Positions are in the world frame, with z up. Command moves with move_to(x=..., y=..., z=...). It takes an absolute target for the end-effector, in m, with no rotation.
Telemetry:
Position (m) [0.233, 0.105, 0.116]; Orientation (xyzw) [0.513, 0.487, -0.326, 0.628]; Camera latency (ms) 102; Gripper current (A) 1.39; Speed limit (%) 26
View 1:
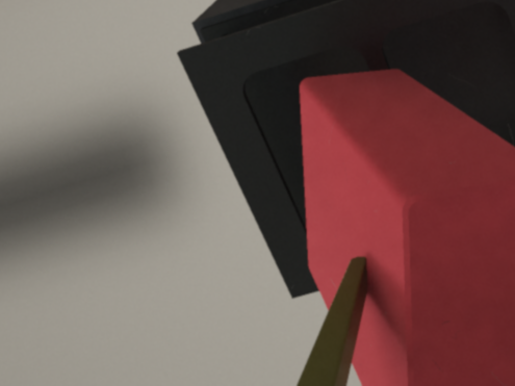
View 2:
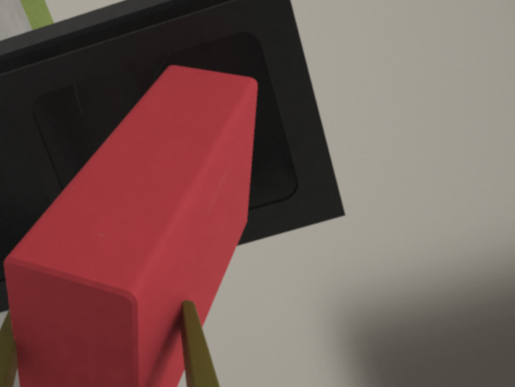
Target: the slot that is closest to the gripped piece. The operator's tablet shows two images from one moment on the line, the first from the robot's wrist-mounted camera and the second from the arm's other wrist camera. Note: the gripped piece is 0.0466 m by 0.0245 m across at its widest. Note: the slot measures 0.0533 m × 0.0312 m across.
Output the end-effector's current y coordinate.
0.105 m
